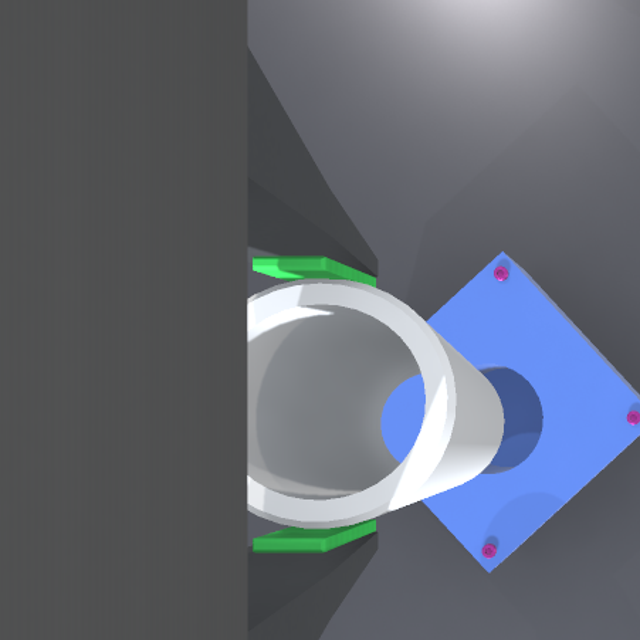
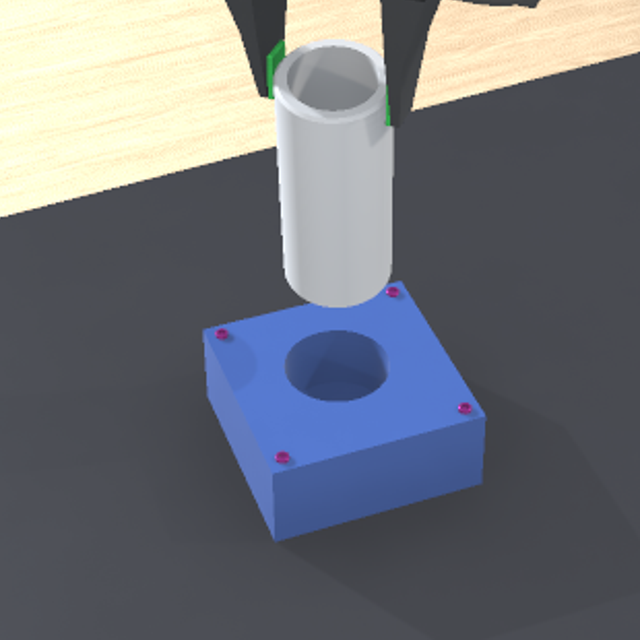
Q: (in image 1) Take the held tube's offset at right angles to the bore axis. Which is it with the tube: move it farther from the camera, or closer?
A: Move it closer to the camera, 1.5 mm.
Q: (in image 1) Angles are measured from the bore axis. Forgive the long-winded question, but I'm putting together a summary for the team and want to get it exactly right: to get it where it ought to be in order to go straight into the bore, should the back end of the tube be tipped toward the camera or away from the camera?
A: Away
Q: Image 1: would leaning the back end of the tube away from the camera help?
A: yes
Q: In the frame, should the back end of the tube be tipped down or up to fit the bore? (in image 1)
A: down
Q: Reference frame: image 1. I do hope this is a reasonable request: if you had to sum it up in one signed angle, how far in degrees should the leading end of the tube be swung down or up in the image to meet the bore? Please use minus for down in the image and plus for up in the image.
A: +3°
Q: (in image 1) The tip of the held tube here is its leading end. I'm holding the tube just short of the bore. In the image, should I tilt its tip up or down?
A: Up
